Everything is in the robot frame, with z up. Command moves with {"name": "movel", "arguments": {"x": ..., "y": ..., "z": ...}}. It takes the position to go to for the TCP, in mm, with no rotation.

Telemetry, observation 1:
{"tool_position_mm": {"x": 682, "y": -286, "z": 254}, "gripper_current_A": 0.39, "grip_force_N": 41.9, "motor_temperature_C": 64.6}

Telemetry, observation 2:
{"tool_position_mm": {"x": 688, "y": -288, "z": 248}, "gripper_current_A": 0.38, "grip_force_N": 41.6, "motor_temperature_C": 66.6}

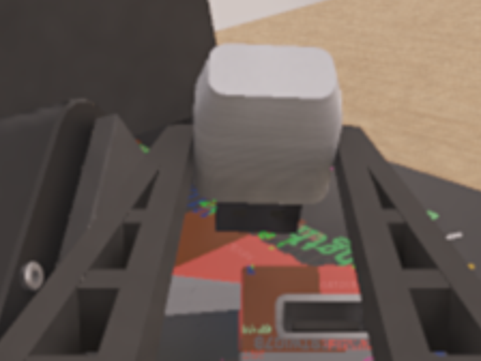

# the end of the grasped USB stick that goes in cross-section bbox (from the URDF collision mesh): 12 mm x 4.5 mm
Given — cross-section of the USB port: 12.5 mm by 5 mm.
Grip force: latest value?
41.6 N
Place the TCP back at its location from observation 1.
{"name": "movel", "arguments": {"x": 682, "y": -286, "z": 254}}
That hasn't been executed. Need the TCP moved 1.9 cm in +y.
{"name": "movel", "arguments": {"x": 688, "y": -269, "z": 248}}
